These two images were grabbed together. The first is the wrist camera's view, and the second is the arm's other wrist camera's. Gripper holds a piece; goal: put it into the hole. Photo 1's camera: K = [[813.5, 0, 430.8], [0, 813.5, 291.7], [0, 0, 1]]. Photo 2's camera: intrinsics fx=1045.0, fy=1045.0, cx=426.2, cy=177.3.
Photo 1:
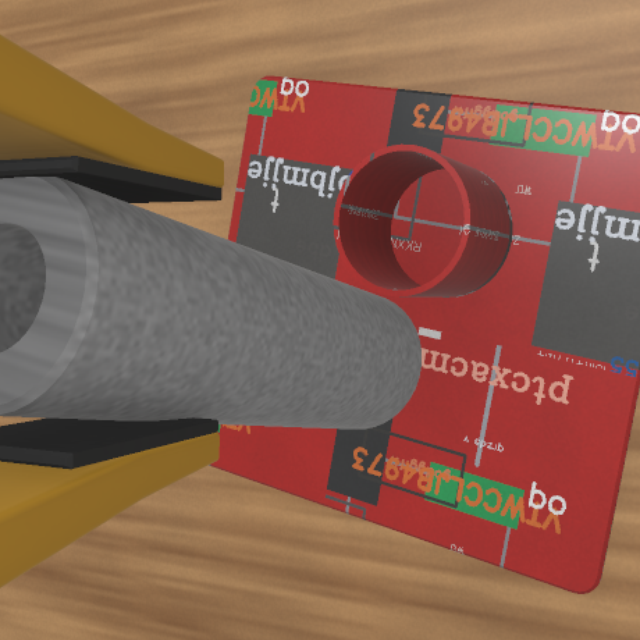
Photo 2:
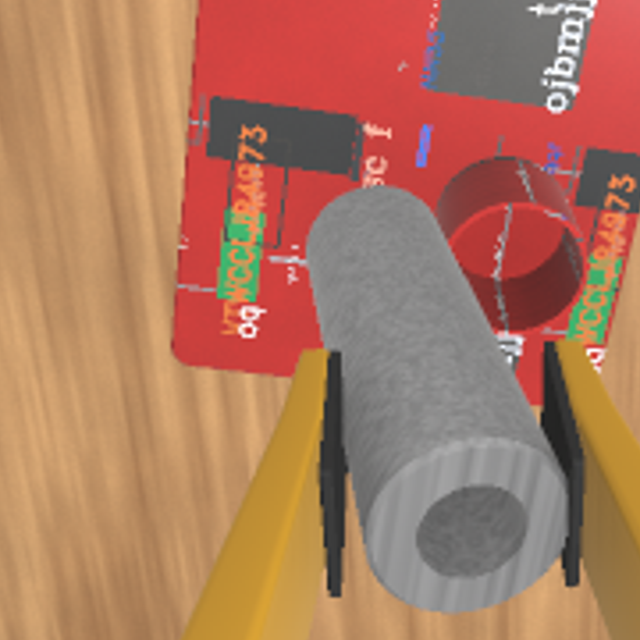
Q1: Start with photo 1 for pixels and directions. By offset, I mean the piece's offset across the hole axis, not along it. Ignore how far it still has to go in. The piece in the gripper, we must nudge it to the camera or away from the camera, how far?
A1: To the camera, 7.0 mm.
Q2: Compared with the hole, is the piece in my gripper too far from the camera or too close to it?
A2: It's too far from the camera.
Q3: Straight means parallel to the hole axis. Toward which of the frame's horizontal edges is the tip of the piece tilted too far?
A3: Toward the bottom edge
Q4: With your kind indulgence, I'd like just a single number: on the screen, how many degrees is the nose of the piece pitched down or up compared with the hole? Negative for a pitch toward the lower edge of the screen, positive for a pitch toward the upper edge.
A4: -9°
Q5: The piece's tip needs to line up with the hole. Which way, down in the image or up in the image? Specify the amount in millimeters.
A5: 29.0 mm up
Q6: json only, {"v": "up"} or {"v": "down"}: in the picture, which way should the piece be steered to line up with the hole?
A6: {"v": "up"}
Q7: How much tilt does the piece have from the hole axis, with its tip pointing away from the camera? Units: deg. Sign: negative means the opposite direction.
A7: 0
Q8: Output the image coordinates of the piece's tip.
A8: [359, 360]
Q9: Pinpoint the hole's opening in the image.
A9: [399, 220]
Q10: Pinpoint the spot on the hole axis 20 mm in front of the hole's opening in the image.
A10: [350, 210]
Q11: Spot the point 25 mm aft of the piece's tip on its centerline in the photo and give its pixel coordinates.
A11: [293, 347]
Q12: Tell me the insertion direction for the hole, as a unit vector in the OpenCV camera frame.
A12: [0.41, 0.01, 0.91]
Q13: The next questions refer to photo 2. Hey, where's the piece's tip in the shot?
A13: [374, 249]
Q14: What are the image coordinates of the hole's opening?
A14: [514, 270]
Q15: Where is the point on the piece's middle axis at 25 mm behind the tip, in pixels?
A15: [394, 307]
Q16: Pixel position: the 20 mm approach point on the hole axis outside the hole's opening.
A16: [526, 318]
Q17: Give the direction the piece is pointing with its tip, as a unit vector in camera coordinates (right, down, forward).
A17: [-0.19, -0.36, 0.91]
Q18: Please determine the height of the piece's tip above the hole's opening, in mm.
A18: 2.4
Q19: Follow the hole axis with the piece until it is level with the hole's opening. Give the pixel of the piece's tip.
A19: [374, 244]
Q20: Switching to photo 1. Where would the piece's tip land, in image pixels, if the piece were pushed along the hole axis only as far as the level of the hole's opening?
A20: [365, 360]
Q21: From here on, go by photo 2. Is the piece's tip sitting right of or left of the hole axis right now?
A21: Left
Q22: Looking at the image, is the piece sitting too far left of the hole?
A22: Yes
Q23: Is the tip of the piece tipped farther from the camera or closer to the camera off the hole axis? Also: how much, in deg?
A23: 1 deg closer
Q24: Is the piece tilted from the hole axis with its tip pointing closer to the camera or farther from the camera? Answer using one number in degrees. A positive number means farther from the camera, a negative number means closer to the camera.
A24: -1
